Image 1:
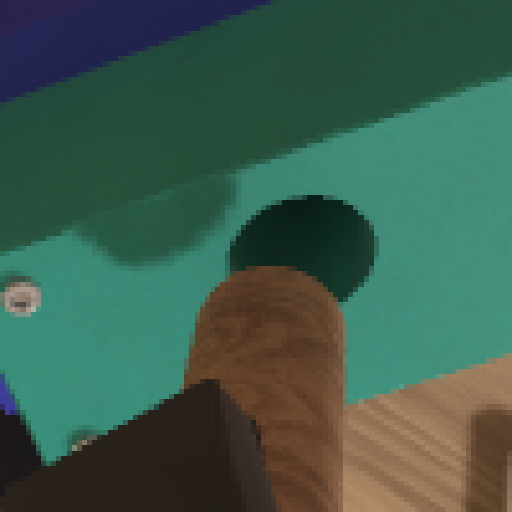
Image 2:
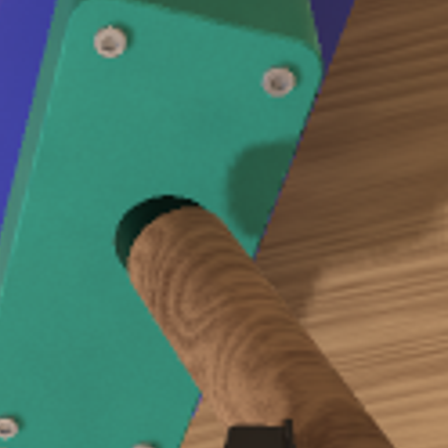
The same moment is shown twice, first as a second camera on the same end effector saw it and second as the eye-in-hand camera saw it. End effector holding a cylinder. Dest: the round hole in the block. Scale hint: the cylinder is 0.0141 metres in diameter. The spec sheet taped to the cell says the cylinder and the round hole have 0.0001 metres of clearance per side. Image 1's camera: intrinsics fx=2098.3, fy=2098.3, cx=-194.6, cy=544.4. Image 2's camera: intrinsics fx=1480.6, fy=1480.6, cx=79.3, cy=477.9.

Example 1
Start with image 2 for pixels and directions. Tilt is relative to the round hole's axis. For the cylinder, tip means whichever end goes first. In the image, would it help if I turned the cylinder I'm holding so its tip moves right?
Yes

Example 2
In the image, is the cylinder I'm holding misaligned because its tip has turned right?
No

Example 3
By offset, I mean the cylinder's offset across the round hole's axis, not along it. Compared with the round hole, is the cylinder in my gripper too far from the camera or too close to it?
It's too close to the camera.

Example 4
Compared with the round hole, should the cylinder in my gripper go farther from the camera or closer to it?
It should go farther from the camera.

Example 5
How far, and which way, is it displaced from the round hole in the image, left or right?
1.5 mm right
